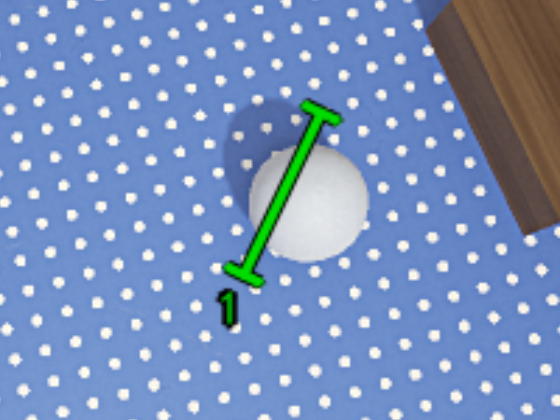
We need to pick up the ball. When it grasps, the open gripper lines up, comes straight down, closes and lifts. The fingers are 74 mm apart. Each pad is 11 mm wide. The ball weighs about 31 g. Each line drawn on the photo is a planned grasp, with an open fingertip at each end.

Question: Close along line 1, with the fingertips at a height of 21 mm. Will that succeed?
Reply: Yes
